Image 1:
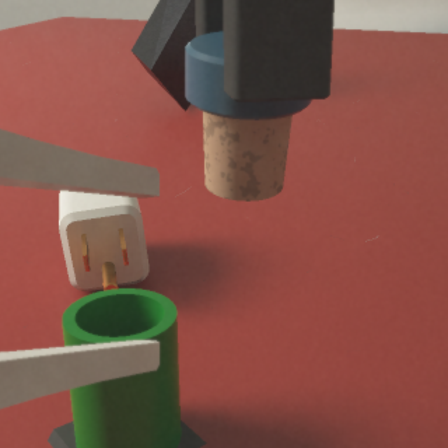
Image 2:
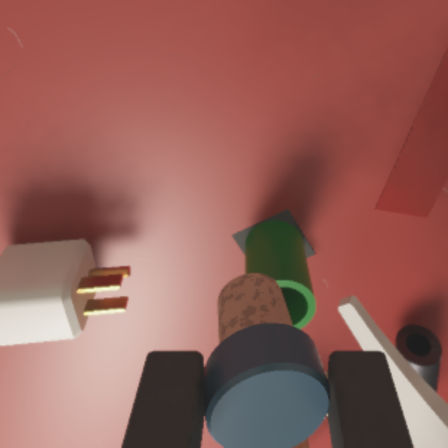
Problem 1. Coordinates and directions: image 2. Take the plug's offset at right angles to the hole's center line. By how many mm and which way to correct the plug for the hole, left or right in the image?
10.0 mm right
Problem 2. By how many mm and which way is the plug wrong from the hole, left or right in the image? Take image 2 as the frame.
10.0 mm left
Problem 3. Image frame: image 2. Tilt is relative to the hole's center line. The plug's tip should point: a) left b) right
b
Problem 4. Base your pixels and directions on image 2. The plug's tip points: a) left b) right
a
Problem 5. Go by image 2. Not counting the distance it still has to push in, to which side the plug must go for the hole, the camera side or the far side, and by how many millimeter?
To the far side, 32.4 mm.
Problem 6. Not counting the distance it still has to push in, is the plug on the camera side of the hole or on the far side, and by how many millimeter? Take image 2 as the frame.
On the camera side, 32.4 mm.
